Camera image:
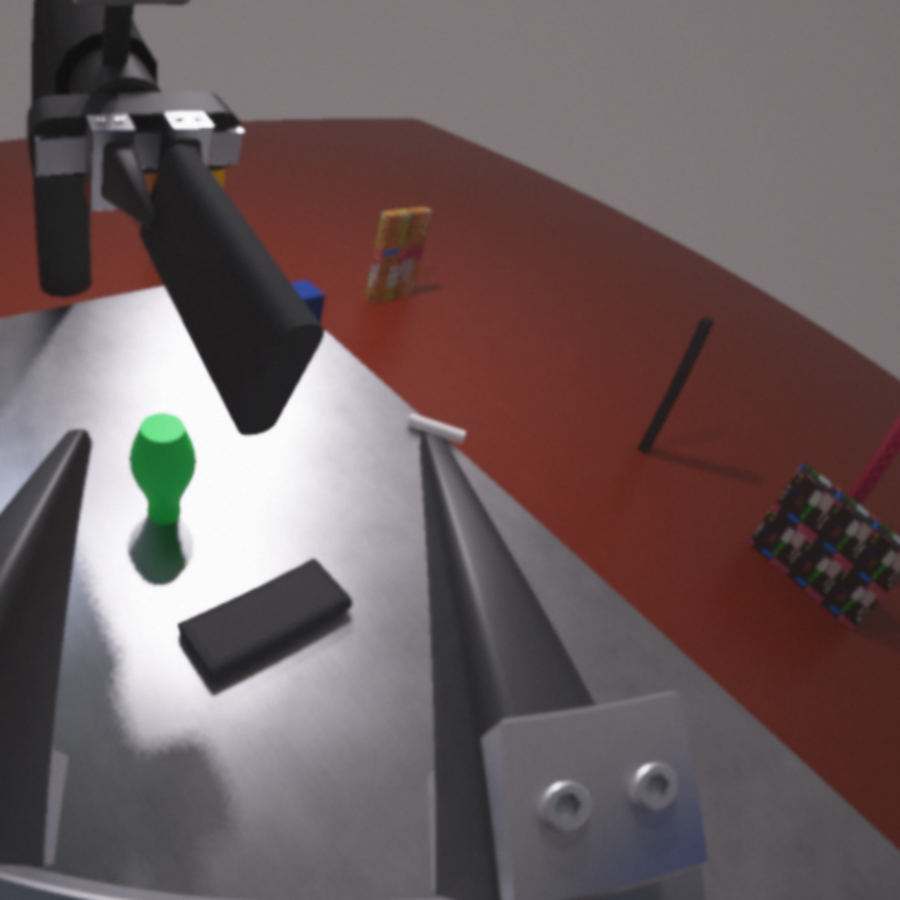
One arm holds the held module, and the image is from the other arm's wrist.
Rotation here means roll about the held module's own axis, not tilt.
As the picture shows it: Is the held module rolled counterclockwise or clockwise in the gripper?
clockwise
